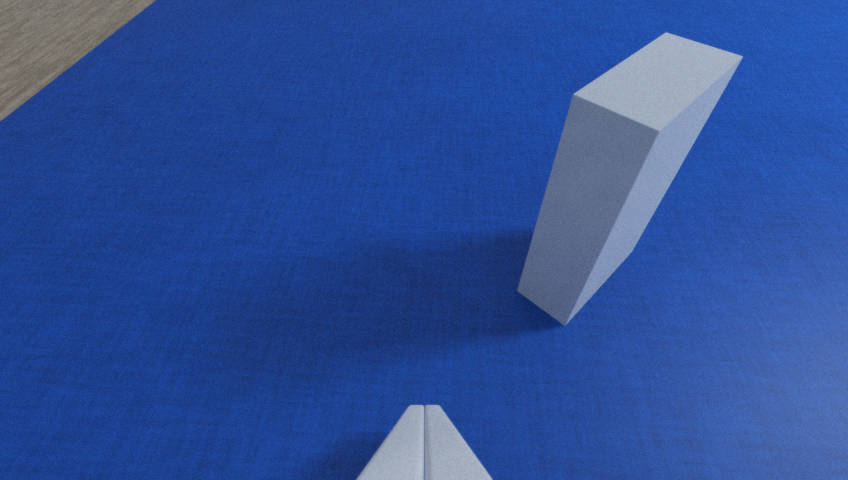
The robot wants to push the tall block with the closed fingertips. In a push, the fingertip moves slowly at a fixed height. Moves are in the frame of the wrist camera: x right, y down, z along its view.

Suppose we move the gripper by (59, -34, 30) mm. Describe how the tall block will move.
It slides, and turns counterclockwise by about 15° (seen from above).
